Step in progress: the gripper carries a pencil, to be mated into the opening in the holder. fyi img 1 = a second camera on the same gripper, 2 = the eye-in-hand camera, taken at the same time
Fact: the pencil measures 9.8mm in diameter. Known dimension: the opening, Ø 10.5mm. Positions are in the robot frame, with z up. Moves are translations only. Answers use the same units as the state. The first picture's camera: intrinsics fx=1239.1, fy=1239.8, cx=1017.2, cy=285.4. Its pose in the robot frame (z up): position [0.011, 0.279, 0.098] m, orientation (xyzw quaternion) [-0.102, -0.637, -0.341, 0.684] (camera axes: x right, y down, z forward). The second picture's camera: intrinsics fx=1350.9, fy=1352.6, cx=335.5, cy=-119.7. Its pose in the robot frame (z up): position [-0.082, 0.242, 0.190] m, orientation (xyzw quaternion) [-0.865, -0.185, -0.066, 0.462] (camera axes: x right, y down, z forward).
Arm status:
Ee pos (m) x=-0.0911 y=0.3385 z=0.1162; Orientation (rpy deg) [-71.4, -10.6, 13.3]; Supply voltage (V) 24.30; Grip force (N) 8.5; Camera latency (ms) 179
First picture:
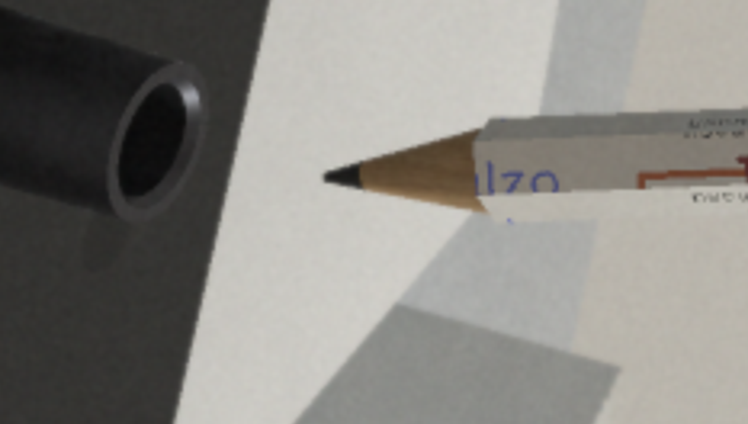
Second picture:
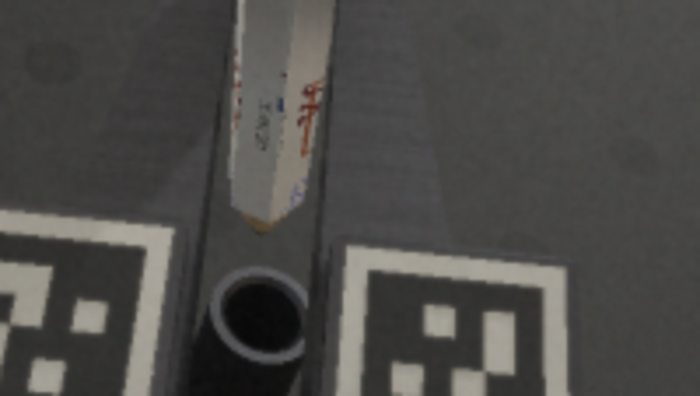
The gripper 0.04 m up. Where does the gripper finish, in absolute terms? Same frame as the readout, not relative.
x=-0.0911 y=0.3385 z=0.1562

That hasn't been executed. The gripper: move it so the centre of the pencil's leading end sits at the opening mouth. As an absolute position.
x=-0.0866 y=0.3364 z=0.1044

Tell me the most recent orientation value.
[-71.4, -10.6, 13.3]
